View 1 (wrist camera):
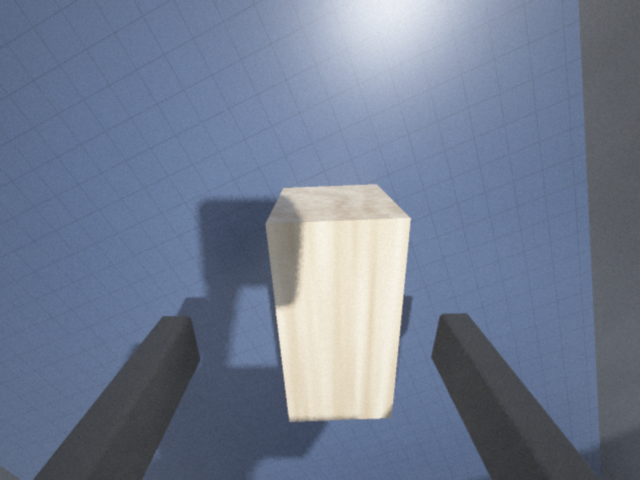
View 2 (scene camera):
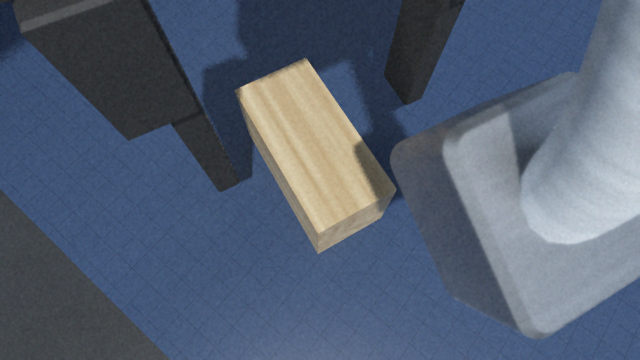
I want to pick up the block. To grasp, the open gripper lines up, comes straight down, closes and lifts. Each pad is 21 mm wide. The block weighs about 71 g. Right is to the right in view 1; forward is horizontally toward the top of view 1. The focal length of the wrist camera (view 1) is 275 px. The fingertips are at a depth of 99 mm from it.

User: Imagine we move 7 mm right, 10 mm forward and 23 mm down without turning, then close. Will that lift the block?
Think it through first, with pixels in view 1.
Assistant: Open fingertips: [230, 279] and [430, 278]
Their height above the table: 8 mm
Way in: clear.
The fingers overlap it by 35 mm from their tips.
Width at the pads: 37 mm
Once gripped, the pads press on it head-on.
Weight: about 71 g
Center of mass: [335, 297], 1 mm horizontally from the middle of where it's gripped
The pads can hold that.
Answer: Yes.
